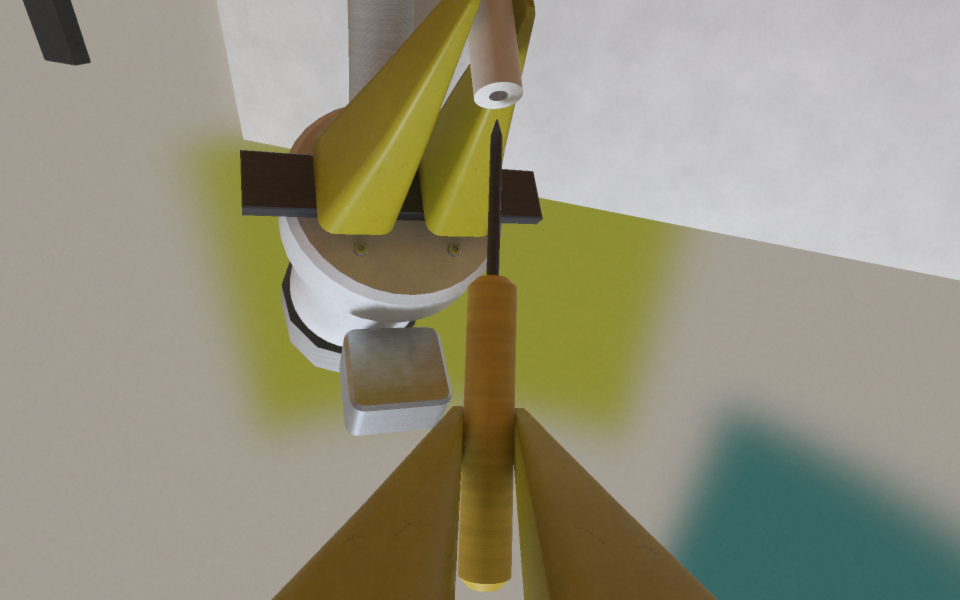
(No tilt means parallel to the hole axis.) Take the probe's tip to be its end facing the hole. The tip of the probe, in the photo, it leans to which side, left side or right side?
right

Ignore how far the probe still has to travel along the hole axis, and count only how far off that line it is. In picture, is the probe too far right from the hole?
No

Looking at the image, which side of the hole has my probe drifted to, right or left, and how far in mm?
Left, 1.0 mm

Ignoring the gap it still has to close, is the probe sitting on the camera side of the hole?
No
